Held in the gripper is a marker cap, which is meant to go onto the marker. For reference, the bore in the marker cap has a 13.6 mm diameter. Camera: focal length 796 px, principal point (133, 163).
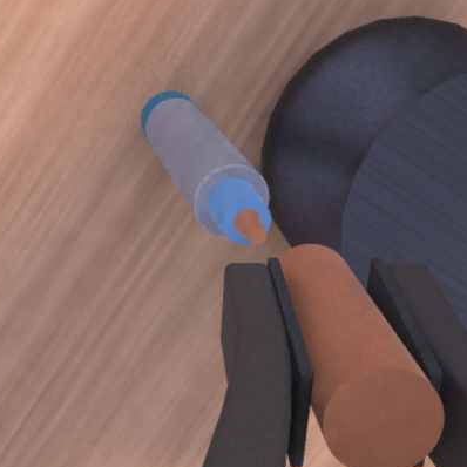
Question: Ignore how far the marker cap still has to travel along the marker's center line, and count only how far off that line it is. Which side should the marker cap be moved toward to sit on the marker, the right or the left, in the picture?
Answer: left
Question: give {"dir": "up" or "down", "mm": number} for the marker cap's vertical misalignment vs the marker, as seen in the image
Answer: {"dir": "up", "mm": 1.7}
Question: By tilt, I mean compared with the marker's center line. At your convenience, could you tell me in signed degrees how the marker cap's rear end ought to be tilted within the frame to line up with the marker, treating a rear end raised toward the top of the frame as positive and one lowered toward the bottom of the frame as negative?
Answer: -4°
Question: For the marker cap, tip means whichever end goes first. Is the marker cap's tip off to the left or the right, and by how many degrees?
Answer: The right, 9°
